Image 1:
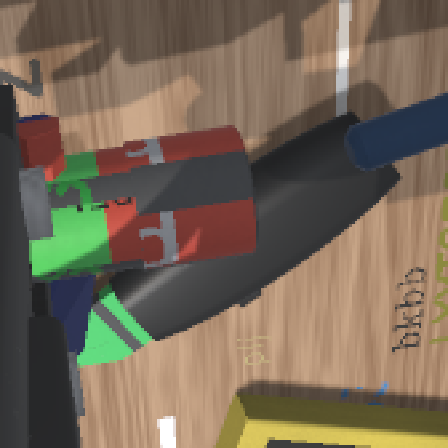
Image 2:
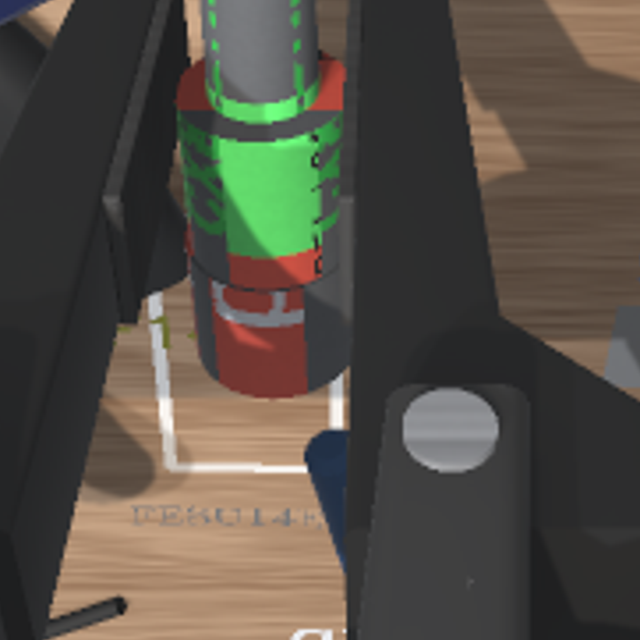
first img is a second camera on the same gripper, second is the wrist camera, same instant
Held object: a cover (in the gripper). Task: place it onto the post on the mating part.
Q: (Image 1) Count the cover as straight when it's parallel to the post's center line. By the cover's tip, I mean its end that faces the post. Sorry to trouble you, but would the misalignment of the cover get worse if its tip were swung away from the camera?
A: Yes
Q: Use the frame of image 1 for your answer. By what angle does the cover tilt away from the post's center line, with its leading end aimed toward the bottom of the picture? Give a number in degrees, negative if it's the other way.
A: 11
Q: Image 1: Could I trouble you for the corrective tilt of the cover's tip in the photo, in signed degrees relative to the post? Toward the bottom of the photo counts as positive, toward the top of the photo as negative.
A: -11°
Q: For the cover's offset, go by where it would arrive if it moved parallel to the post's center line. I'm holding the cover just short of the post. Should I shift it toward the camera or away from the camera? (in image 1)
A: I should shift it toward the camera.
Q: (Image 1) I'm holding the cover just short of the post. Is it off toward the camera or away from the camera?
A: It's off away from the camera.
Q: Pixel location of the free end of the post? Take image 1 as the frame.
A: (349, 151)
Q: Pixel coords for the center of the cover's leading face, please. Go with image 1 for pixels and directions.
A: (243, 189)
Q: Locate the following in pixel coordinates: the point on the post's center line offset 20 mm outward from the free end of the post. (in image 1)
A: (169, 214)
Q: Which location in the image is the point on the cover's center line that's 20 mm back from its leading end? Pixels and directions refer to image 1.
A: (64, 217)
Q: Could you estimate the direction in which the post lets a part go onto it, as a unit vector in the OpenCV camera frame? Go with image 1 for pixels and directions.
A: [0.94, -0.33, -0.10]
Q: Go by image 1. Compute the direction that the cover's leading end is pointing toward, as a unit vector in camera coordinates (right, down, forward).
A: [0.99, -0.15, -0.08]
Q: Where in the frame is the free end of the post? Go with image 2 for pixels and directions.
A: (329, 445)
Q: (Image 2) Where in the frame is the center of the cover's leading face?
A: (279, 338)
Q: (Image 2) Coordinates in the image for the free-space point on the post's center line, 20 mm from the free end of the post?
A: (280, 296)
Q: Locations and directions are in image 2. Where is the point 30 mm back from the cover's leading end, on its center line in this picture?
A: (261, 55)
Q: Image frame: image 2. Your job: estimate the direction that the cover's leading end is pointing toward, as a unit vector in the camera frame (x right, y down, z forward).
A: [0.00, 0.84, 0.54]
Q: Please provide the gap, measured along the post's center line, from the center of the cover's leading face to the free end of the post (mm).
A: 11.2 mm
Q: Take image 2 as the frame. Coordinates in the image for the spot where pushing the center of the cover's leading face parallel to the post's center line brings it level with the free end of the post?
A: (305, 417)
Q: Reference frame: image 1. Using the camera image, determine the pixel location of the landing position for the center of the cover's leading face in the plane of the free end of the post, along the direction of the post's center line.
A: (341, 155)
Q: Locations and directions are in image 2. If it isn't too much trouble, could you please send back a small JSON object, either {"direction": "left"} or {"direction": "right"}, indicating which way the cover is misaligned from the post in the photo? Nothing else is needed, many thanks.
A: {"direction": "left"}
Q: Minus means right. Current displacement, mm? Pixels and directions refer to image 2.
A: 1.2 mm
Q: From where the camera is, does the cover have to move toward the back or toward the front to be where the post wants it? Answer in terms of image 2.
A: front
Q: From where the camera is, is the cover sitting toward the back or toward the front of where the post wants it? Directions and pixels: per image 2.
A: back
